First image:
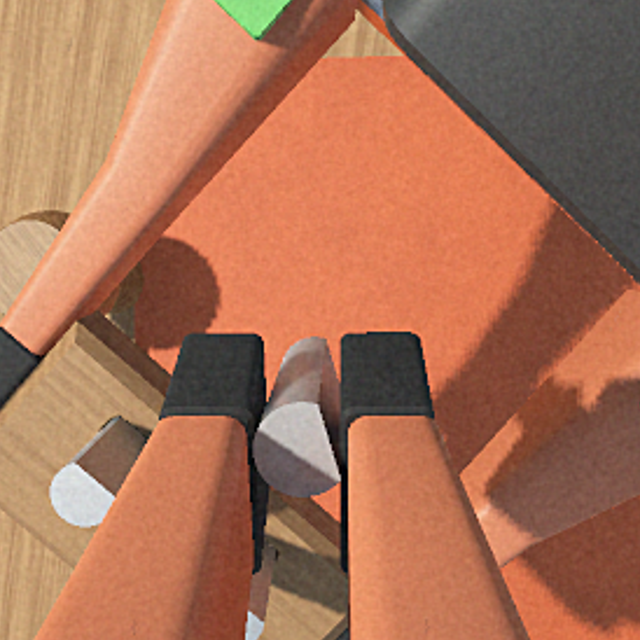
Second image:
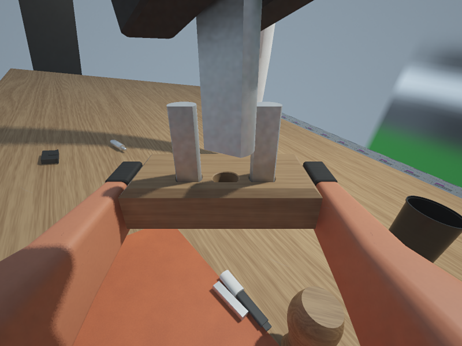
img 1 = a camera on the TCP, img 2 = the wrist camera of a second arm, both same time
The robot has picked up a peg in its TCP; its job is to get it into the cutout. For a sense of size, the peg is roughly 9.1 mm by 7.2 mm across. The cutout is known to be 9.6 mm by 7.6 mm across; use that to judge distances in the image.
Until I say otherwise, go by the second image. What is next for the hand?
Turn the peg 30.8 degrees counterclockwise, as seen from its rear end. Shift the peg 1.0 mm left and 33.7 mm away from the camera. Then guide it straight in.
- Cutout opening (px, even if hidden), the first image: x=188, y=497
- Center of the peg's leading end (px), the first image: x=315, y=370
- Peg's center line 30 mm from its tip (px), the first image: x=305, y=429
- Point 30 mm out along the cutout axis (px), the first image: x=153, y=568
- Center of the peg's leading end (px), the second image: x=229, y=148
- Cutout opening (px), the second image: x=225, y=177
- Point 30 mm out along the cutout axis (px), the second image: x=224, y=91
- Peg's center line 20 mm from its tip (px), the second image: x=228, y=14
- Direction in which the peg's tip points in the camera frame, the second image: [0.00, 0.89, 0.46]
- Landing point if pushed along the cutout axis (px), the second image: x=229, y=248
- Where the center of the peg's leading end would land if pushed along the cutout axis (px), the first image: x=318, y=342
